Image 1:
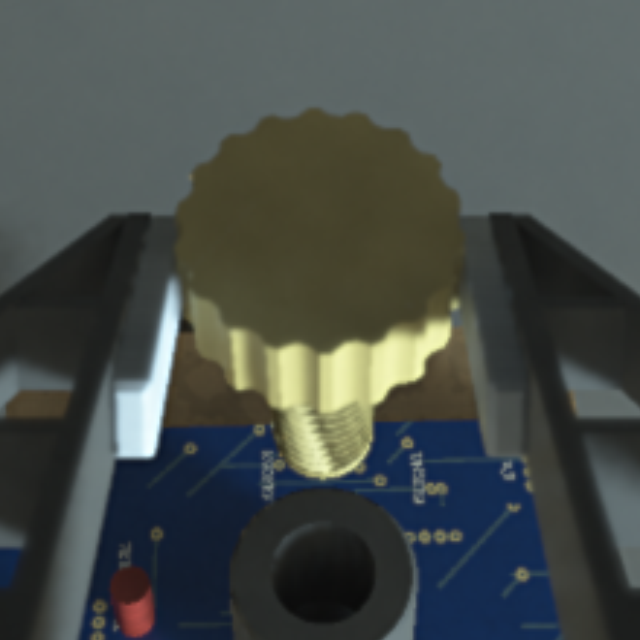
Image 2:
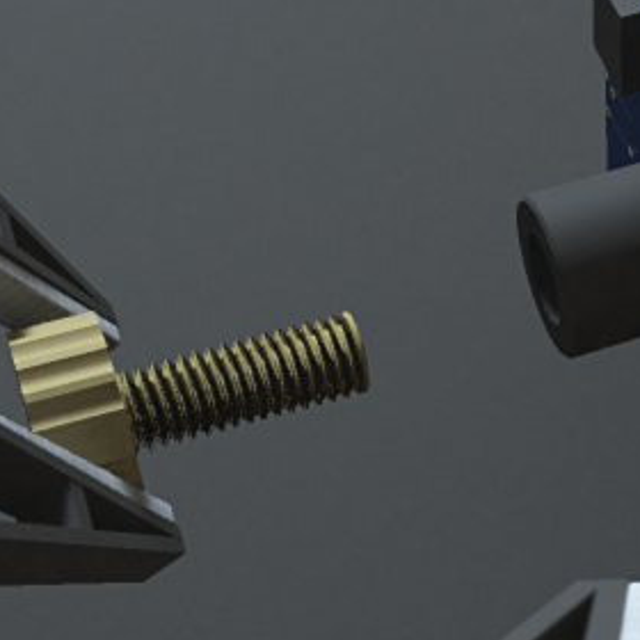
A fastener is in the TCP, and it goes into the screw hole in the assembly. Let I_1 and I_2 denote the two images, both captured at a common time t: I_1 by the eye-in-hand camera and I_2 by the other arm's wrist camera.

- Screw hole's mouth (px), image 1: (323, 572)
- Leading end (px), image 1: (322, 433)
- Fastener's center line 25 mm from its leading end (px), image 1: (319, 259)
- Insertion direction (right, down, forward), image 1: [0.00, 0.73, 0.68]
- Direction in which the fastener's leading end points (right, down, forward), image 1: [0.01, 0.69, 0.72]
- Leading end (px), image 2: (358, 351)
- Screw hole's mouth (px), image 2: (543, 278)
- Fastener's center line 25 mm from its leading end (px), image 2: (83, 425)
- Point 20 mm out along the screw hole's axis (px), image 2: (336, 339)
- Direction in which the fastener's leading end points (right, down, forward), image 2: [0.90, -0.24, 0.35]
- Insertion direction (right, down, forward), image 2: [0.91, -0.27, 0.31]
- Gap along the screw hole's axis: 18.2 mm
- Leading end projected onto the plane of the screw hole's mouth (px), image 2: (544, 296)
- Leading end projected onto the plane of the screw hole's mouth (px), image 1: (322, 543)
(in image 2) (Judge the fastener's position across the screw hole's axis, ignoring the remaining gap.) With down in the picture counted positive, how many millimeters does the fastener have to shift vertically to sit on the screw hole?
-1.7 mm
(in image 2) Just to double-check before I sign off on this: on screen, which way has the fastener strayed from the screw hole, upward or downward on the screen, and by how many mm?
Downward, 1.7 mm
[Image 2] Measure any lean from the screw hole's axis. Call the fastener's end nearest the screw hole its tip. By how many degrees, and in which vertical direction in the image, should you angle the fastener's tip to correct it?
2° up
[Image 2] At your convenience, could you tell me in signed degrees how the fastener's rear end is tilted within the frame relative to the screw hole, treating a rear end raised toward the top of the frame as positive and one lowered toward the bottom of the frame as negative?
+2°
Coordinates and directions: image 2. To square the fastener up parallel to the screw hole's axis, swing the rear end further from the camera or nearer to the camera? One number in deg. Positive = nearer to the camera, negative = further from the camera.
-3
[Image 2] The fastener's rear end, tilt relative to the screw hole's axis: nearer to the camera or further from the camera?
Nearer
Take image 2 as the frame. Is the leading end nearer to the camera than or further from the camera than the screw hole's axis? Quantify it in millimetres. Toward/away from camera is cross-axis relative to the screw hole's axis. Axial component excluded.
Further, 2.0 mm
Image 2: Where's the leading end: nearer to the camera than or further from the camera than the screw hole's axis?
Further
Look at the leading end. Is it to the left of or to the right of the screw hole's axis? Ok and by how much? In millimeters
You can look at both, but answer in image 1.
Left, 0.1 mm
